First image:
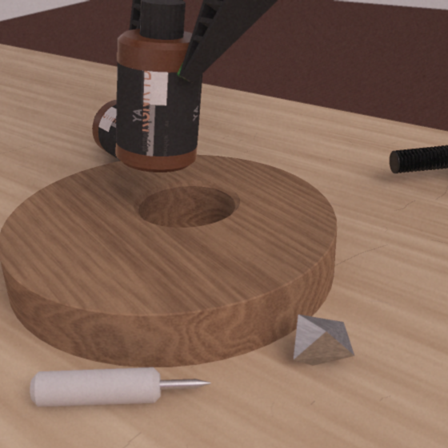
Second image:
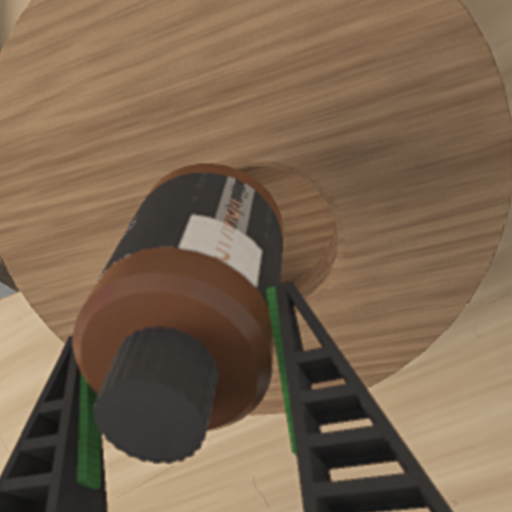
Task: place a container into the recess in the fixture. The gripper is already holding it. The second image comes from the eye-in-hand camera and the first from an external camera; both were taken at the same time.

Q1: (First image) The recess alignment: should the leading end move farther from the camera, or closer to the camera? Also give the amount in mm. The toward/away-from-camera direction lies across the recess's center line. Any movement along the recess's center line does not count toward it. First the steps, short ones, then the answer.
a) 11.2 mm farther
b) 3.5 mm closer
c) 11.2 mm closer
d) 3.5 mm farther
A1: The first image: leading end at (155, 159), recess at (186, 202)
The second image: leading end at (210, 228), recess at (256, 245)
Let g be the gap along the axis, d the offset away from the first image's camera, and s the offset to the right in the first image
s ≈ -11.5 mm
In the first image it looks 17.9 mm out along the axis: 0.9 g + 0.44 d + 0.01 s = 17.9
In the second image it looks -10.7 mm across the axis (right is positive): 1.0 d - 0.04 s = -10.7
Solving: g = 25.5 mm, d = -11.2 mm
Answer: a
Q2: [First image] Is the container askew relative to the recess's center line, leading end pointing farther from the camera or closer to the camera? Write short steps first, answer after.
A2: If it were straight, the container would be seen about 68° from end-on
It's seen about 70° from end-on
Its tail end leans 70 - 68 = 2° farther from the camera, so its leading end points closer to the camera
Answer: Closer
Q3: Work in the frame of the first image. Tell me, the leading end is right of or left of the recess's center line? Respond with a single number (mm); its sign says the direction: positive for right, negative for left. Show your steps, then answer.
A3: Leading end at (155, 159), recess at (186, 202)
Gap along the axis ≈ 25.4 mm
Pushed straight in, it lands at (160, 215)
Its miss has a component of 27.0 px left
Scale that way ≈ 2.35 px/mm
Offset = 27.0 / 2.35 = 11.5 mm
Answer: -11.5
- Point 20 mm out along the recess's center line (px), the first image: (184, 159)
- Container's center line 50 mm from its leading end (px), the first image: (161, 30)
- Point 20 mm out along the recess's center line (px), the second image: (249, 275)
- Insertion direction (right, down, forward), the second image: [0.25, -0.40, 0.88]
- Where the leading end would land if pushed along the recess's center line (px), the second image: (225, 195)
